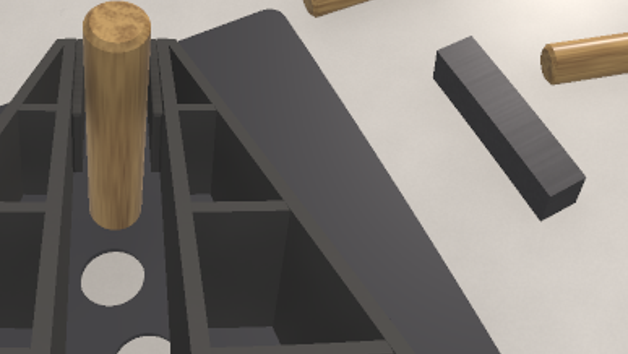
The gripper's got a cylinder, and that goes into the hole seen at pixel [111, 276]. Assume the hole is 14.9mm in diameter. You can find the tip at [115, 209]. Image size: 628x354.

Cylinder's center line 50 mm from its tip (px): [116, 76]
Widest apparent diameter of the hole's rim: 65 px
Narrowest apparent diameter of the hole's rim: 56 px
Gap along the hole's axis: 8 mm
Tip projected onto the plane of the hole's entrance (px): [120, 227]
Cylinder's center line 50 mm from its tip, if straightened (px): [72, 67]
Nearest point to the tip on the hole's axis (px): [105, 259]
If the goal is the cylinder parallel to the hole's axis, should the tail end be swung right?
No
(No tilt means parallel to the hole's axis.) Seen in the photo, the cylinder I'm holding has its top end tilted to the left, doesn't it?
No
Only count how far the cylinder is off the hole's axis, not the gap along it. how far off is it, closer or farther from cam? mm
farther, 12 mm
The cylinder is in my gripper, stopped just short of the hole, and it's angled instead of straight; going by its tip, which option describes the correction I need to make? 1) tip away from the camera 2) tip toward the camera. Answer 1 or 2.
2
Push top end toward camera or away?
away
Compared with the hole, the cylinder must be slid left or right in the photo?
Left
